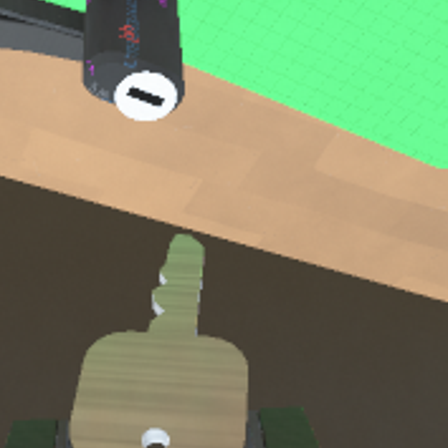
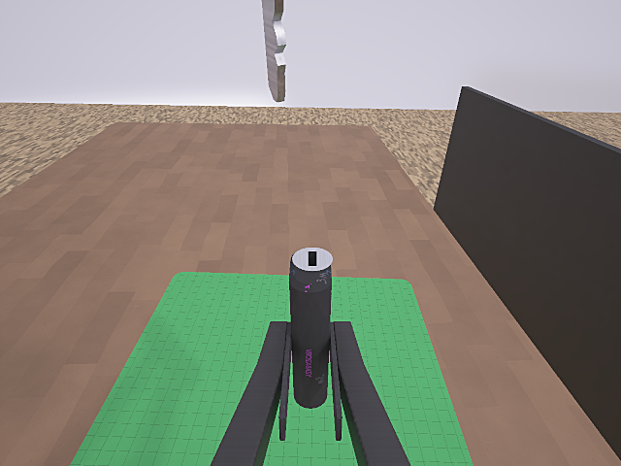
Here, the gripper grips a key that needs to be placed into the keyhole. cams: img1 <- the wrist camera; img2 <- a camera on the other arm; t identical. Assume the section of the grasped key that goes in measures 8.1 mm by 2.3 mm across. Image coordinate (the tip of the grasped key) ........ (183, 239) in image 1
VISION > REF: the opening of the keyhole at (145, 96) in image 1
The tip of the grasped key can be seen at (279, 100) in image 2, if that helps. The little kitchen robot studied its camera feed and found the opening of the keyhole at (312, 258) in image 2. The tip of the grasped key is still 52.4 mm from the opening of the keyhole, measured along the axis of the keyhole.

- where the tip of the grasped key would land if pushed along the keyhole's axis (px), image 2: (285, 255)

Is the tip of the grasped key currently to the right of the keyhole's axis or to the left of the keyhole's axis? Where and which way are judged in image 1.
right

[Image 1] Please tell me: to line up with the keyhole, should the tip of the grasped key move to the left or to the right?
left
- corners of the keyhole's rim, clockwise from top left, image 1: (131, 85), (165, 98), (159, 107), (125, 94)

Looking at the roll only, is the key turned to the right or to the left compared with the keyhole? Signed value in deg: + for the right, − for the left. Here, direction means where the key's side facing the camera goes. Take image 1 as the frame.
-28
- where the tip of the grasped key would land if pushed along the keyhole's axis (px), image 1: (172, 69)
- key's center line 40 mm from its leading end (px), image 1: (159, 416)

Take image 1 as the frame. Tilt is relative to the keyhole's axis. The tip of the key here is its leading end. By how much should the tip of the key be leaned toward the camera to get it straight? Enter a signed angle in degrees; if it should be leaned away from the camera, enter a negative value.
5°

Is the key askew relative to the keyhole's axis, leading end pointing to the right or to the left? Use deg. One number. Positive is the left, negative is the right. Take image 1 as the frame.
-8

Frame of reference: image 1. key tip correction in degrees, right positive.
-8
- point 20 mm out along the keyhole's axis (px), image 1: (147, 154)
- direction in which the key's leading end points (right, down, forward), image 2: [0.01, 0.76, 0.65]

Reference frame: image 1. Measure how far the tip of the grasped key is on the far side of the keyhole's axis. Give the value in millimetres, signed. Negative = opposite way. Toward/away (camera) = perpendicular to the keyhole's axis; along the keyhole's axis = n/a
-7.3

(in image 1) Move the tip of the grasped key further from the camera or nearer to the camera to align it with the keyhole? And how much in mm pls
further, 7.3 mm
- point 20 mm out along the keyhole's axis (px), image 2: (312, 207)

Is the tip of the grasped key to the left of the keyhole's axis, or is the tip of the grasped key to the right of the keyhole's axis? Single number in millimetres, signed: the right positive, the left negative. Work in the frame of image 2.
-9.3

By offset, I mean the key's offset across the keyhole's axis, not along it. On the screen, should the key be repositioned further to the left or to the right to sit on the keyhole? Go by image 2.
It should be repositioned further to the right.
